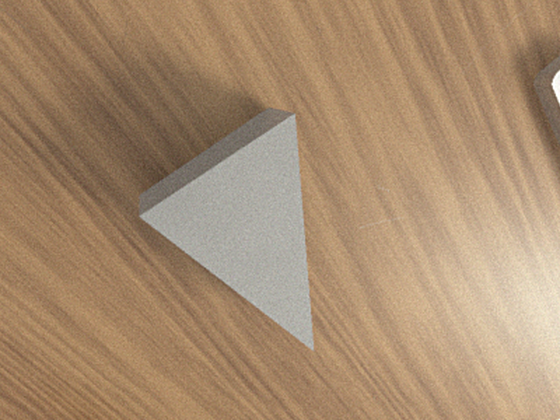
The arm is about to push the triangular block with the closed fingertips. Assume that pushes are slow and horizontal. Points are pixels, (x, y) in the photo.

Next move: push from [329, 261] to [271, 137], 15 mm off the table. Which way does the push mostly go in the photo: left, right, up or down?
up

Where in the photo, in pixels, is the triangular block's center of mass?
[243, 226]

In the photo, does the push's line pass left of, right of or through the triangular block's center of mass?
Right of it

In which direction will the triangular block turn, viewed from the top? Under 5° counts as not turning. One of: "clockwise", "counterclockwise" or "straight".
counterclockwise
